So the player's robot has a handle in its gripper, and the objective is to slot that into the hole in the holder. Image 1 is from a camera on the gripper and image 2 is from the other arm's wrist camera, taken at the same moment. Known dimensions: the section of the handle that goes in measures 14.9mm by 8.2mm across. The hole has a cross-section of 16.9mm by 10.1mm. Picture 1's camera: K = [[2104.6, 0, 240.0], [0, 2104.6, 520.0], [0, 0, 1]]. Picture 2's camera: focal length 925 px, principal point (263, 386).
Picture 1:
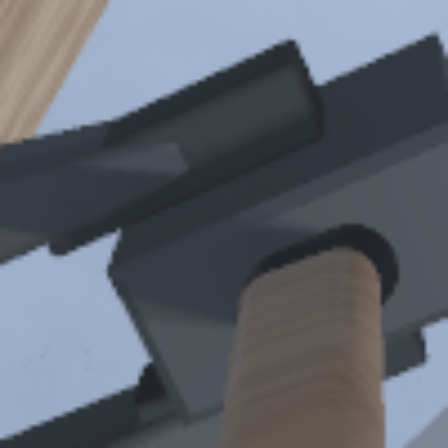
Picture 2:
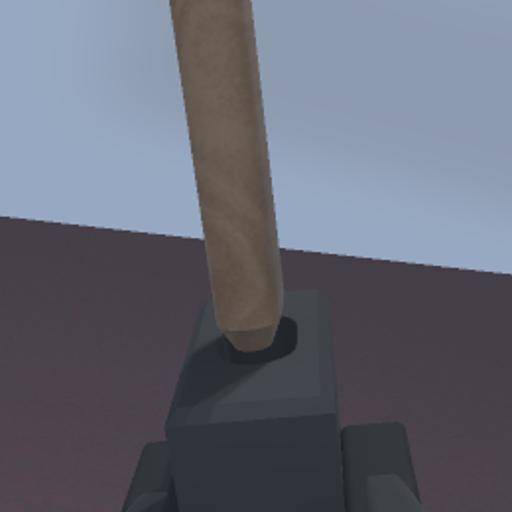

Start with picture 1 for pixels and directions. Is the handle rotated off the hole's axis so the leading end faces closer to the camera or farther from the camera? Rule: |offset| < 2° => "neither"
neither
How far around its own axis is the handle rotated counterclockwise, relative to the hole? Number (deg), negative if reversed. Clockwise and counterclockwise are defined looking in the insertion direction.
-3
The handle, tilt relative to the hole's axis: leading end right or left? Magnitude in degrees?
0°
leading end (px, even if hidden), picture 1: (310, 286)
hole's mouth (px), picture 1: (320, 283)
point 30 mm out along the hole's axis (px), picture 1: (315, 384)
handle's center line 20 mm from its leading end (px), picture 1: (306, 350)
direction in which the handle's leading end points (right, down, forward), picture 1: [0.05, -0.41, 0.91]
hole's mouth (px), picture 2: (258, 338)
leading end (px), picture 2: (255, 337)
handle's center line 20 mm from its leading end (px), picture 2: (235, 185)
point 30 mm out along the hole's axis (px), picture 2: (228, 104)
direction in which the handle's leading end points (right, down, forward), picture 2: [0.12, 0.90, 0.42]
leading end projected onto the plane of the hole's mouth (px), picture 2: (255, 341)
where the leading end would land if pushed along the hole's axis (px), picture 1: (310, 284)
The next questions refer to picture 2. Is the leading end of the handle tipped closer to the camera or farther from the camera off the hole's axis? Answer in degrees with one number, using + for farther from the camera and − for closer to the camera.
0
